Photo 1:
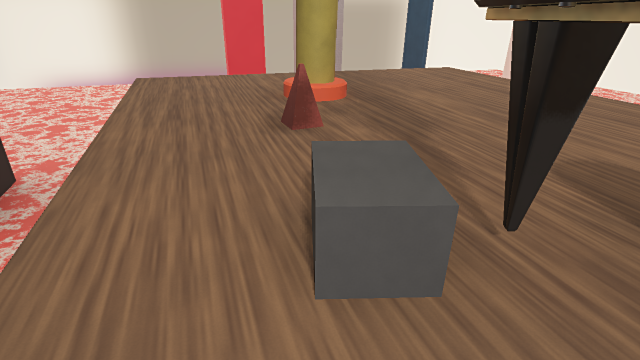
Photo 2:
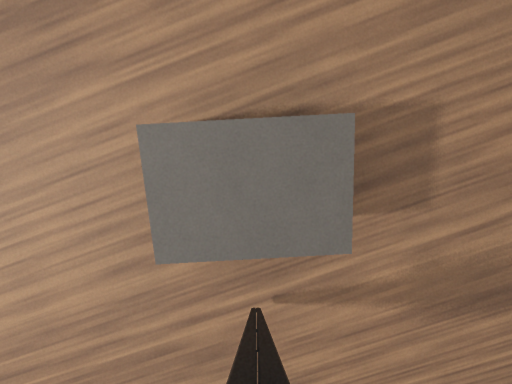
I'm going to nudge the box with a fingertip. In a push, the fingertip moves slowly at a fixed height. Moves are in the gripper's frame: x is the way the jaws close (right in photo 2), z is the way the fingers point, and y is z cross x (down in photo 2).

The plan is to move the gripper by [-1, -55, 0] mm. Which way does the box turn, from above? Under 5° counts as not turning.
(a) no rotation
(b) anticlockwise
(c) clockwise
a
